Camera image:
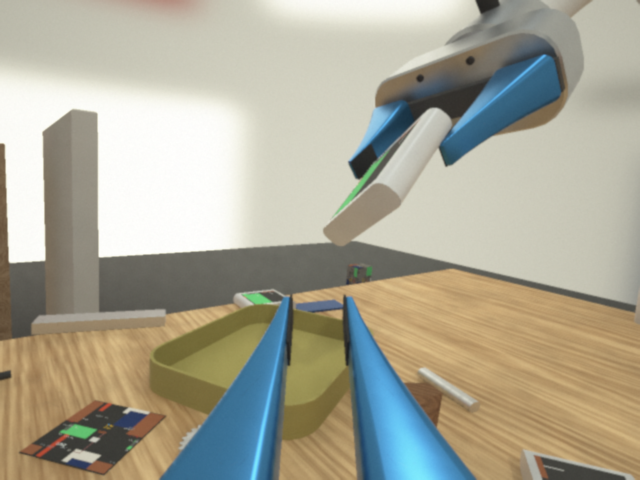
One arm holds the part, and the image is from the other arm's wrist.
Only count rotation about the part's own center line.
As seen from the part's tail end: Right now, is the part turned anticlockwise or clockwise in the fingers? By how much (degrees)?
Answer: 26° clockwise
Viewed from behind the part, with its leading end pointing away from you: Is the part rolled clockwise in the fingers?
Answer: yes
